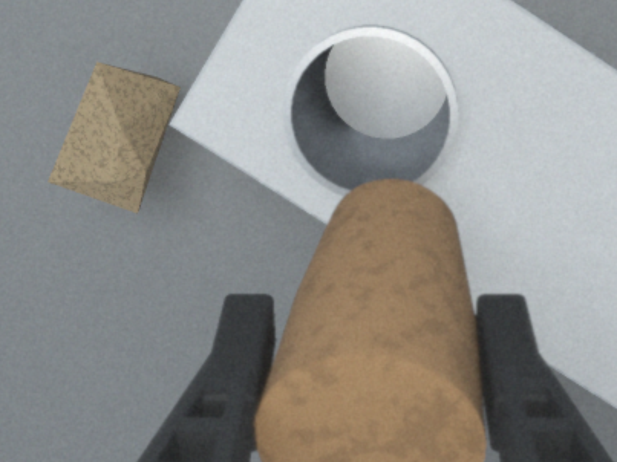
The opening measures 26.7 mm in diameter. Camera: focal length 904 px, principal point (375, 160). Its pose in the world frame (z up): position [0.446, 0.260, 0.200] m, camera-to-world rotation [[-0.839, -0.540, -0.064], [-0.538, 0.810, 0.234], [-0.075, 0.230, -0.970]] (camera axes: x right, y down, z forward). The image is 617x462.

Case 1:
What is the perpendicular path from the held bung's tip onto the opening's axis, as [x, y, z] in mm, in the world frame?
[13.4, -12.6, 0.0]
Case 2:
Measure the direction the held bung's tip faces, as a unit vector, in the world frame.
[0.13, -0.22, -0.97]
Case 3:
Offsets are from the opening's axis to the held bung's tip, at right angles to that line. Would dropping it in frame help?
No
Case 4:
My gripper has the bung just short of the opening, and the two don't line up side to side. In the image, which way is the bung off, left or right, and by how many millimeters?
Right, 4.5 mm
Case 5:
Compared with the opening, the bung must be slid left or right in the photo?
Left
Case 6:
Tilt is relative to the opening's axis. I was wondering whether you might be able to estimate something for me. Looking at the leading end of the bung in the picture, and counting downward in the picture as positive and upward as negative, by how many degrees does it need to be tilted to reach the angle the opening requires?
+15°
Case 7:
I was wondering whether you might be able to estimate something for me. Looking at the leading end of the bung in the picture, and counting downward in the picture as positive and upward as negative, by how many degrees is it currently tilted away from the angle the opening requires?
-15°
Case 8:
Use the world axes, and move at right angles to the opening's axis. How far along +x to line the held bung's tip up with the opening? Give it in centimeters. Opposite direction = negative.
1.34
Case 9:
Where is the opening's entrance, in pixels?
(369, 116)
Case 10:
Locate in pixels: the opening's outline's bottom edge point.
(370, 193)
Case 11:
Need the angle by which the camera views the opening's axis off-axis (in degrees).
11°
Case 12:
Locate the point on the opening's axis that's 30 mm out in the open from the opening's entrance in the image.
(352, 157)
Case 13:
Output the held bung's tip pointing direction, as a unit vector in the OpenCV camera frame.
[0.08, -0.47, 0.88]
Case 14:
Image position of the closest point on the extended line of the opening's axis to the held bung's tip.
(365, 126)
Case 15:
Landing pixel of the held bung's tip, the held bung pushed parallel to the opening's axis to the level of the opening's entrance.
(396, 219)
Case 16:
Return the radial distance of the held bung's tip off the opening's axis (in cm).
1.84 cm
